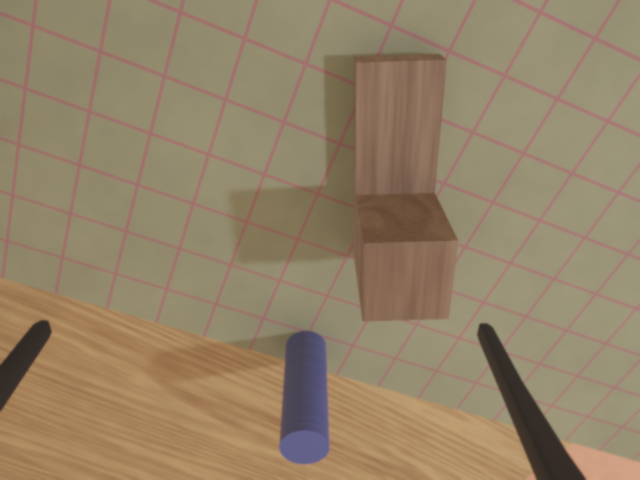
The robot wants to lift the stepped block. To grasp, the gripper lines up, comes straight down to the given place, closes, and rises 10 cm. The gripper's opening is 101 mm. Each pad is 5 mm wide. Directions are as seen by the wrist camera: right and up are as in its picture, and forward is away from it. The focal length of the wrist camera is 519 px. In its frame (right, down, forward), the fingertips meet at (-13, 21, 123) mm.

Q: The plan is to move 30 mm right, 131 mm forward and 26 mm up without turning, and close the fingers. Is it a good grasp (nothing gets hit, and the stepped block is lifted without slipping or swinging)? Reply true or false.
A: true

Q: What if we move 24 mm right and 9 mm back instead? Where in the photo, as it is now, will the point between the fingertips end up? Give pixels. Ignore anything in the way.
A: (372, 335)

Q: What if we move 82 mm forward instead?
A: (287, 292)
